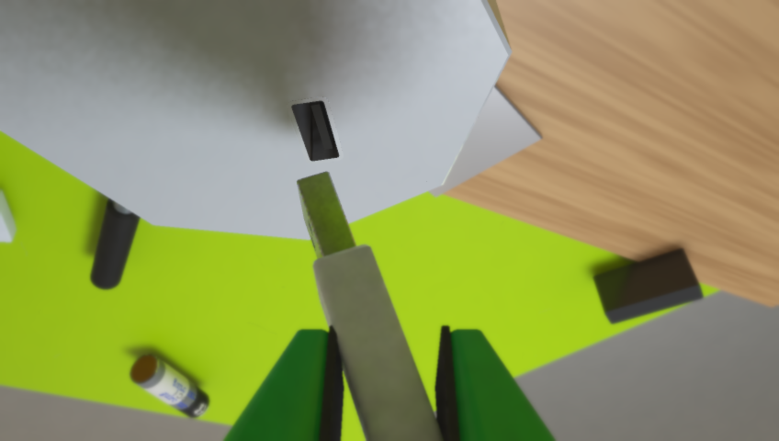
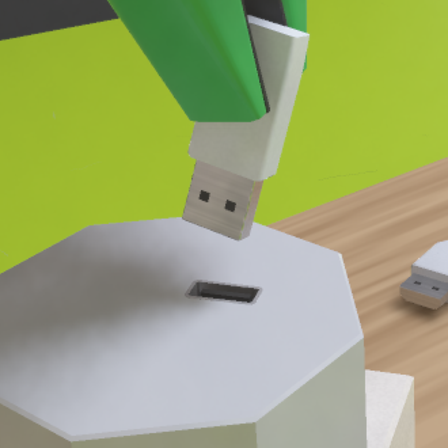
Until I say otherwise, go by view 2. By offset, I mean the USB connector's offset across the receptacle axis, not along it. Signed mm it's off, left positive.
1 mm
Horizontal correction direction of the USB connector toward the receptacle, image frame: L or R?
R
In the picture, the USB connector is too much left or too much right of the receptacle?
Too much left
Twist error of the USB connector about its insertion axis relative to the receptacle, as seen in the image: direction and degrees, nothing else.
clockwise 7°
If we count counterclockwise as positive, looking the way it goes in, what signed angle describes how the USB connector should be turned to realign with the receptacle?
7°
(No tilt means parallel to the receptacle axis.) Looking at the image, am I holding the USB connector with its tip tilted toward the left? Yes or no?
Yes
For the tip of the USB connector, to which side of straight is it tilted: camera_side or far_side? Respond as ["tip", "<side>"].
["tip", "camera_side"]
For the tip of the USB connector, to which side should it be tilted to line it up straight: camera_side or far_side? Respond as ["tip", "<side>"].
["tip", "far_side"]
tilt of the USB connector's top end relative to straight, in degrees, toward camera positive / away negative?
-9°
